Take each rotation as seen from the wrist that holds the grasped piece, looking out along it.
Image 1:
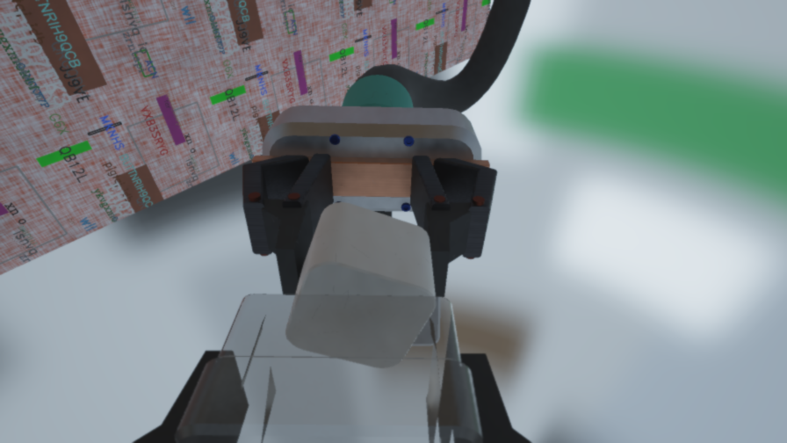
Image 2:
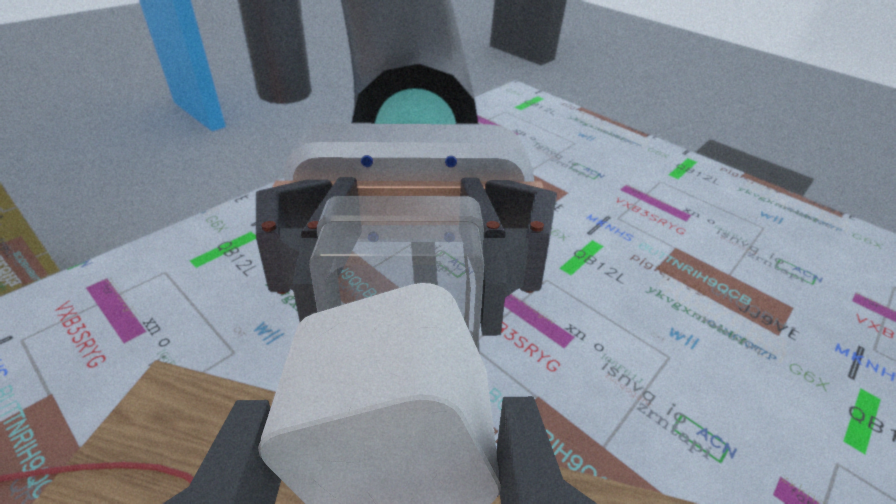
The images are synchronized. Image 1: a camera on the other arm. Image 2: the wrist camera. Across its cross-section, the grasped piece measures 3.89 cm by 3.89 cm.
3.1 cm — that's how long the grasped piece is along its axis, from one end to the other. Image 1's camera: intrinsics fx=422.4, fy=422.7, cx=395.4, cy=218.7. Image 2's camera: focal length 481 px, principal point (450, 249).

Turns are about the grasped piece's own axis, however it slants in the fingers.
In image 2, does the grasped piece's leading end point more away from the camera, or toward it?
away
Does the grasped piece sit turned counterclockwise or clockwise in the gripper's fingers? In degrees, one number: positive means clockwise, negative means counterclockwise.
-20
